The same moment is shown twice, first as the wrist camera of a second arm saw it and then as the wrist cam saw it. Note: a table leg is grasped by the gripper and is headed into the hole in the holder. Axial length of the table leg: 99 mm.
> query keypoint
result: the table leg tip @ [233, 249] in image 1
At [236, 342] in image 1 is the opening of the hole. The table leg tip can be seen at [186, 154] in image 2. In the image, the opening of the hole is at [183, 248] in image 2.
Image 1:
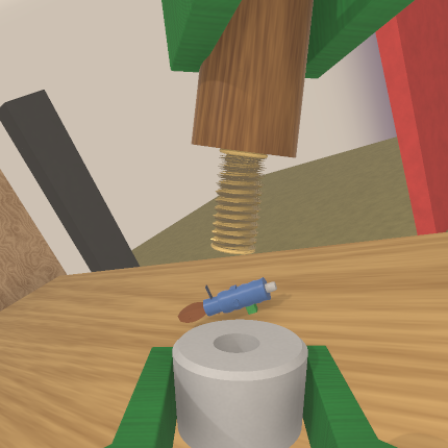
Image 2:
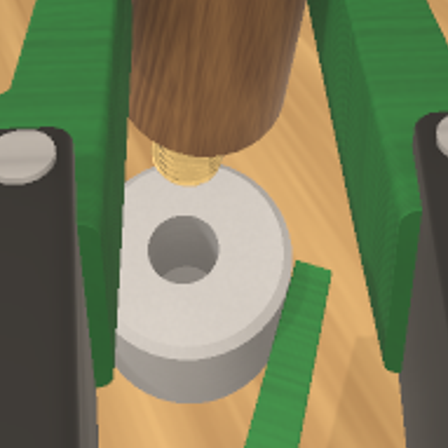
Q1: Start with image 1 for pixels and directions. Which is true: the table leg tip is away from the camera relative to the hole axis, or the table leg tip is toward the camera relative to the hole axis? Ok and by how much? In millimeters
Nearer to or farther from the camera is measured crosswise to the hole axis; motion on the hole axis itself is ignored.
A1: 4.7 mm away
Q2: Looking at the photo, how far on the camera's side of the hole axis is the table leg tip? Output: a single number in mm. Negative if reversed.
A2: -4.7
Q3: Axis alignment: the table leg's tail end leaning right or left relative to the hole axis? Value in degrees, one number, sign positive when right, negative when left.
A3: +6
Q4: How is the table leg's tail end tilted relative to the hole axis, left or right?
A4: Right
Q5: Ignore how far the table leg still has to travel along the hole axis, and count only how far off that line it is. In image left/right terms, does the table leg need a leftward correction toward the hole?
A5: No
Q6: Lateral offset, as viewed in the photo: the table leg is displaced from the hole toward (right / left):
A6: Left
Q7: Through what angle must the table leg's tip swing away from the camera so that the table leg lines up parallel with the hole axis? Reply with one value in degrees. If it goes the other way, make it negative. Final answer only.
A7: +1
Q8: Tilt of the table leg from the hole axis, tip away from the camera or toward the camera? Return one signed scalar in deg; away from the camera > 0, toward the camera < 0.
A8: -1
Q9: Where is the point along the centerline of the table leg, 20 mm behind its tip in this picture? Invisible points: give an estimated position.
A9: [244, 146]
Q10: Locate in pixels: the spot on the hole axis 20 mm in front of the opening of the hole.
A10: [236, 254]
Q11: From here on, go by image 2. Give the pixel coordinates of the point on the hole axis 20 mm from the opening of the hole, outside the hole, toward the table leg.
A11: [180, 186]
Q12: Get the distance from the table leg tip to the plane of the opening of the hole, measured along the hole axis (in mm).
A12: 20.0
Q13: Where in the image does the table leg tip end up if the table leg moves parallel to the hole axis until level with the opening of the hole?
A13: [189, 218]
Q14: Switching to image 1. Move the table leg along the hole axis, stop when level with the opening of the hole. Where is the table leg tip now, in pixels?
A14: [233, 334]
